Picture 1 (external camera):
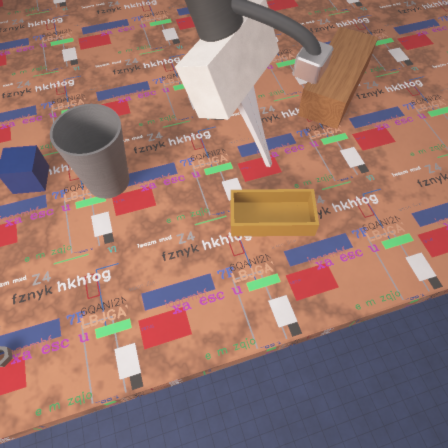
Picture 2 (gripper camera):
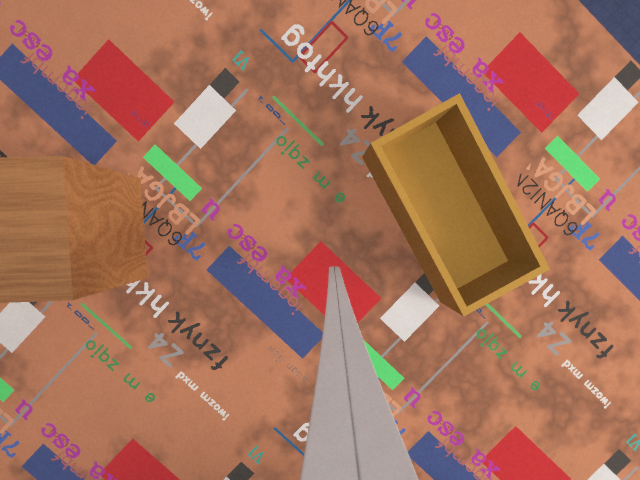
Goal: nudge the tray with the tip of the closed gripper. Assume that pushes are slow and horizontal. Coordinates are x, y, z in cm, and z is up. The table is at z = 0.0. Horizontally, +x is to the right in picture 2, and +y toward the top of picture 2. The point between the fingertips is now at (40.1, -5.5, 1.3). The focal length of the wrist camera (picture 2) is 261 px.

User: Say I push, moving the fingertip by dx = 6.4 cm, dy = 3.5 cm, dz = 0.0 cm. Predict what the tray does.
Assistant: It slides along with almost no turn.

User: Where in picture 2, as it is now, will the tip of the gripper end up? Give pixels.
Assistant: (442, 211)

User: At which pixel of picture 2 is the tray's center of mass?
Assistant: (446, 209)

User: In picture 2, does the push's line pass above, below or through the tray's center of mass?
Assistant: Through it
